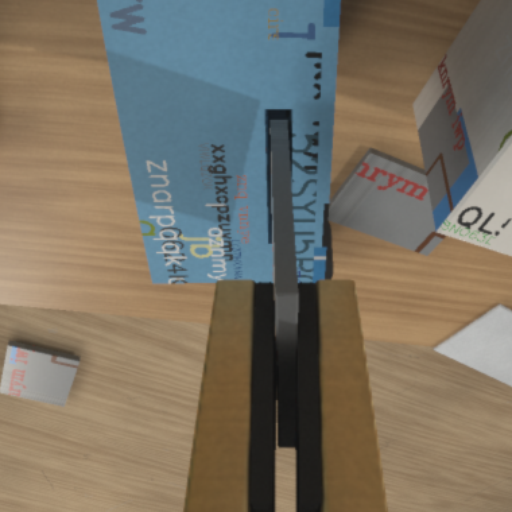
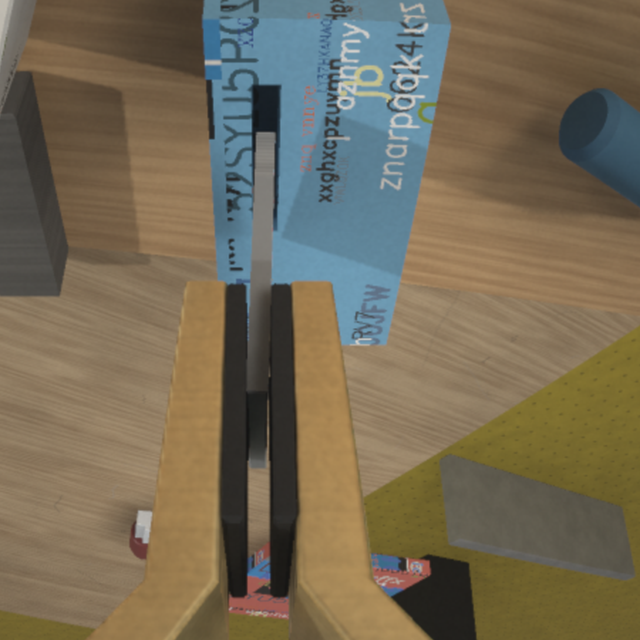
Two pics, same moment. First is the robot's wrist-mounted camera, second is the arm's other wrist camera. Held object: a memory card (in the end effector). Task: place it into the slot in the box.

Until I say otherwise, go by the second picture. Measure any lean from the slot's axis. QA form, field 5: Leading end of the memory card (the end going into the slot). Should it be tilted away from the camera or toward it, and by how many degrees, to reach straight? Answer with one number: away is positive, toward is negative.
9°
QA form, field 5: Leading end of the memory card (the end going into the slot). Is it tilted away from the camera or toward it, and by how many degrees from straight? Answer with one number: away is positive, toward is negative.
-9°
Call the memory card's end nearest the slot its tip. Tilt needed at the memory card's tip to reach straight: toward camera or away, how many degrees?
Away, 9°
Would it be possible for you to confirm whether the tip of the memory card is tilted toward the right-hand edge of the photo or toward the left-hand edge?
It is tilted toward the right-hand edge.
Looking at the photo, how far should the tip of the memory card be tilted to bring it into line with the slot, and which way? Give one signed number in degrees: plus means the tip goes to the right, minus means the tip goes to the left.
-2°
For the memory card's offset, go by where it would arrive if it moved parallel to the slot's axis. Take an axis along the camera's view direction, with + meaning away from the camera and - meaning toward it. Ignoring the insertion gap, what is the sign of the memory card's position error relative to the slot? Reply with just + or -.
+
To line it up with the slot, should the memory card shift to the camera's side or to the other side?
the camera's side
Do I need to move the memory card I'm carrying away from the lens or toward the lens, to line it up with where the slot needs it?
I need to move it toward the lens.
